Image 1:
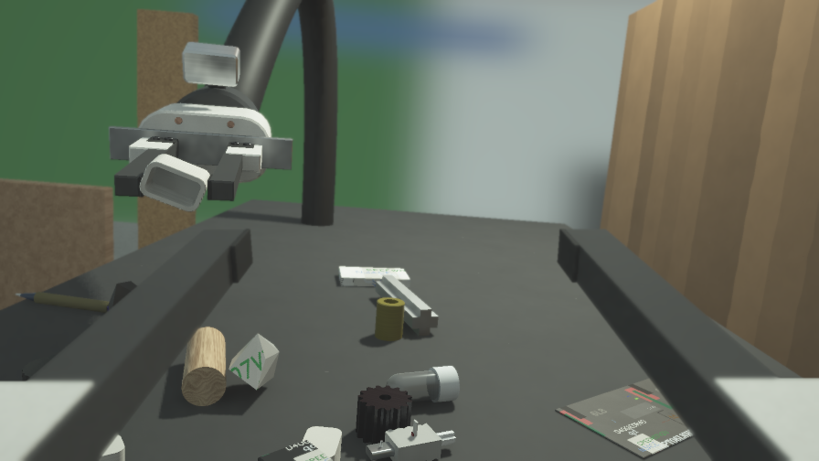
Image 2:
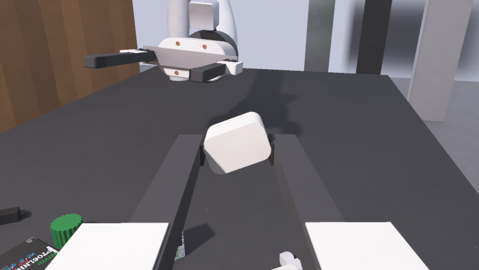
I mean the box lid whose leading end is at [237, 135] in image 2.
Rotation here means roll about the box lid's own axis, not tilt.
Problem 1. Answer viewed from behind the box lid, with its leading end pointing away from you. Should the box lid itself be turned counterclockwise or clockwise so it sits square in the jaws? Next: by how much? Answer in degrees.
20° clockwise

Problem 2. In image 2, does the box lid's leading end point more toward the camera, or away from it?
Away

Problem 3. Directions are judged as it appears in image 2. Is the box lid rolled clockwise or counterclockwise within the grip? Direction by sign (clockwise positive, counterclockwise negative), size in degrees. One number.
-20

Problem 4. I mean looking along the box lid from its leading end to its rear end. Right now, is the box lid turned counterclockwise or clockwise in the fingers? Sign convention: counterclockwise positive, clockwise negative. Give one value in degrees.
-20
